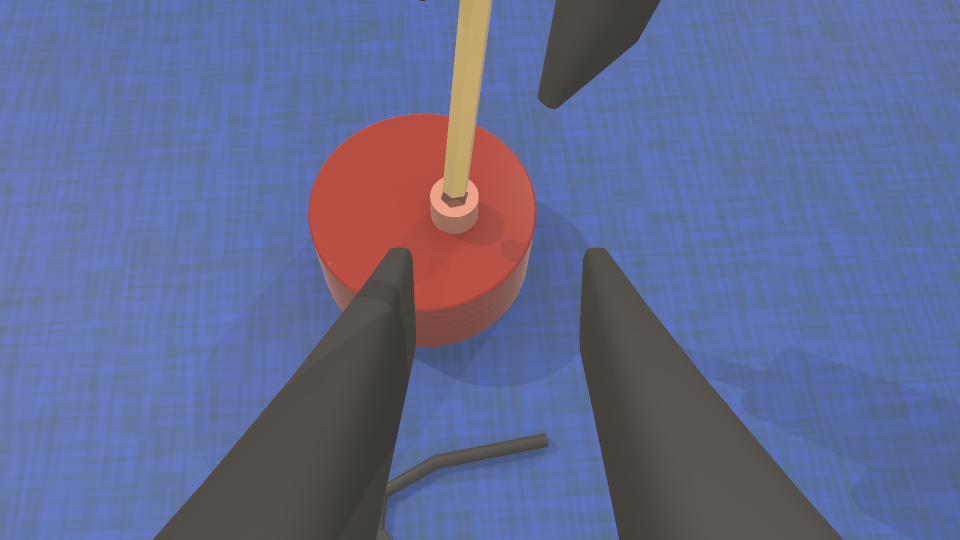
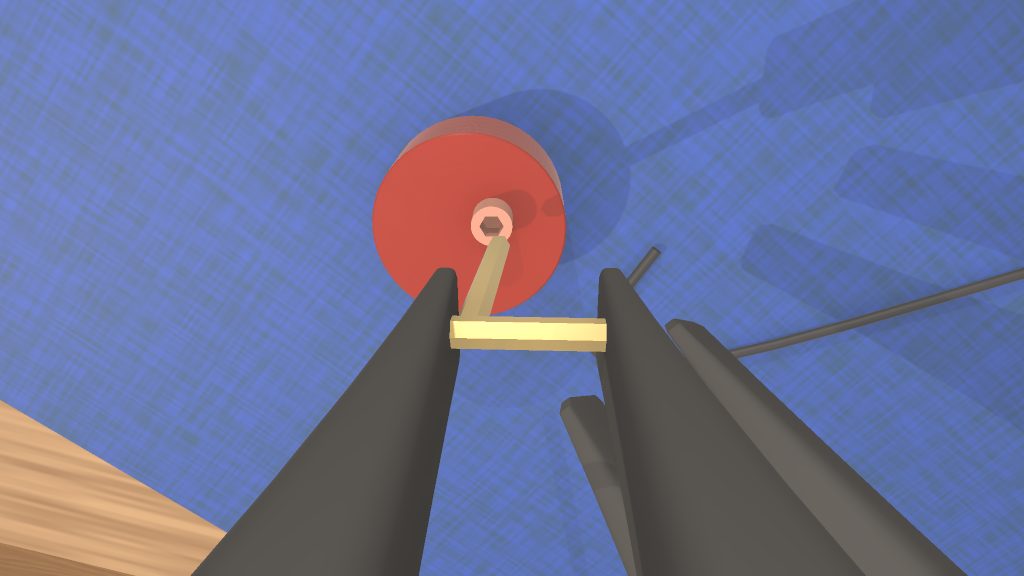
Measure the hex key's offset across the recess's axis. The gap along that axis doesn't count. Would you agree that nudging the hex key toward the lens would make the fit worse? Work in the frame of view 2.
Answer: No

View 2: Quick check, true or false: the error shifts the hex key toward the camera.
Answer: False

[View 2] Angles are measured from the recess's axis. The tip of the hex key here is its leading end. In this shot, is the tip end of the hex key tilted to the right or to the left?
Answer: It's tilted to the right.

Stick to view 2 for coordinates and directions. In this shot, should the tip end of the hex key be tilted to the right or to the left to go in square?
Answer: It should be tilted to the left.

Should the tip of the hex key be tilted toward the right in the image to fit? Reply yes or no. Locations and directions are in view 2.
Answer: no

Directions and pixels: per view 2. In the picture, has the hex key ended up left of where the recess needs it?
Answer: No

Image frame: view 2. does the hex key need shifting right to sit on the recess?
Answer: no

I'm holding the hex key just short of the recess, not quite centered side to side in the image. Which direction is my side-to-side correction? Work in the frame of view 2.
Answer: Leftward.

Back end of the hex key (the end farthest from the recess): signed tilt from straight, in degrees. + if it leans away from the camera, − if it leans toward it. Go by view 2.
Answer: -7°

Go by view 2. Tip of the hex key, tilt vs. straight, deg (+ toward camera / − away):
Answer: -7°
